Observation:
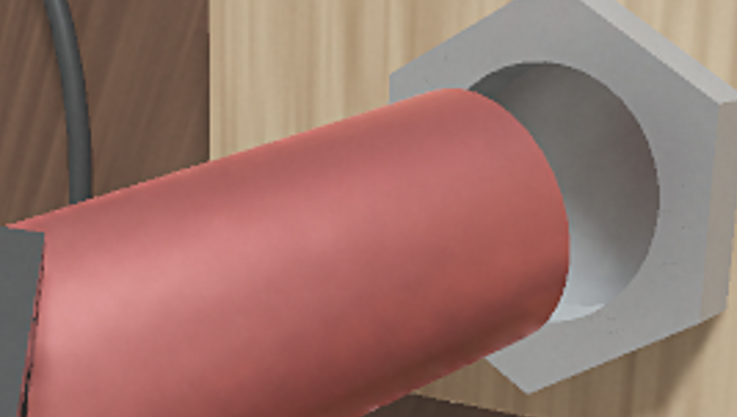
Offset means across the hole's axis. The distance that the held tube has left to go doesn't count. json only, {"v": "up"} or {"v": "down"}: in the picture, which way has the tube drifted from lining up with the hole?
{"v": "down"}
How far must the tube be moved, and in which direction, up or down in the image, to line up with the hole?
0.9 mm up
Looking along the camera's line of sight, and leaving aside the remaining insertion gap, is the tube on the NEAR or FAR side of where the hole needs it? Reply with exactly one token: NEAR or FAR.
NEAR
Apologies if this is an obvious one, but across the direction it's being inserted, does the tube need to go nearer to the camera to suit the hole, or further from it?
further
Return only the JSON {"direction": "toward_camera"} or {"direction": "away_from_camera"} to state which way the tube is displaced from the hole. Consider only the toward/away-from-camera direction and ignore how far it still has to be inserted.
{"direction": "toward_camera"}
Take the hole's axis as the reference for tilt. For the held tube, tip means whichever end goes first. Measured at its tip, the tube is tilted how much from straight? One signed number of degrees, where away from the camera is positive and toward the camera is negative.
-17°
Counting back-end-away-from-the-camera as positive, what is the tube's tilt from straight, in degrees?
17 degrees
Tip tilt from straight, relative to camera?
17° toward the camera.
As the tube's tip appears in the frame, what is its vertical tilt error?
Tip tilted up
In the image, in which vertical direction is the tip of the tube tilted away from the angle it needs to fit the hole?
Up
